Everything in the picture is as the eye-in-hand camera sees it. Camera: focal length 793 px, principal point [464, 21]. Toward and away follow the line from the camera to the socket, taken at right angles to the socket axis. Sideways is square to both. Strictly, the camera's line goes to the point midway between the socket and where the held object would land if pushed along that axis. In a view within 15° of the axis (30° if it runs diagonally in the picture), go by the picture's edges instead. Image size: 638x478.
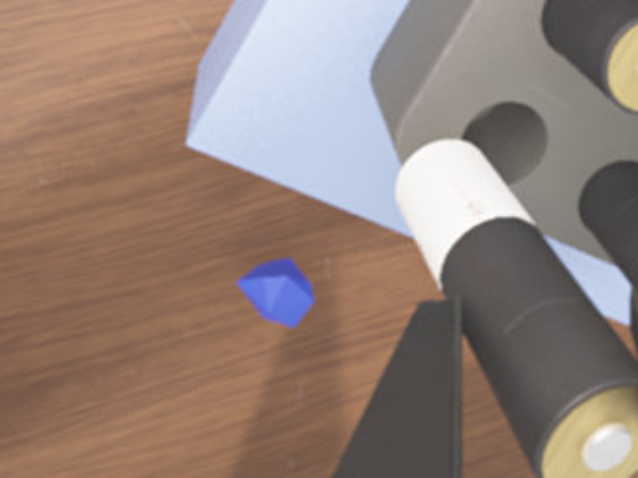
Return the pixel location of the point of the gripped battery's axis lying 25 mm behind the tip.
[485, 251]
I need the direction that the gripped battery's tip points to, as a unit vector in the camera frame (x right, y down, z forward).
[-0.34, -0.33, 0.88]
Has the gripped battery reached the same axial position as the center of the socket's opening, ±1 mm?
no
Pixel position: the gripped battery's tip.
[442, 183]
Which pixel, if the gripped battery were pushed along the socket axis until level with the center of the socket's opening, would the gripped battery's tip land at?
[429, 156]
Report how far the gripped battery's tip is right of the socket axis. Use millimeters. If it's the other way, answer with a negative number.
-16.4
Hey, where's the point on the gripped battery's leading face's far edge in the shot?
[462, 215]
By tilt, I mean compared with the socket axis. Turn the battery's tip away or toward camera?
away
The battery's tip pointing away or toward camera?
toward
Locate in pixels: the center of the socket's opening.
[504, 144]
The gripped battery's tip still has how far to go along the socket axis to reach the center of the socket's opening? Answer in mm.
12.9 mm
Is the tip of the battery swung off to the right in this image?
No.
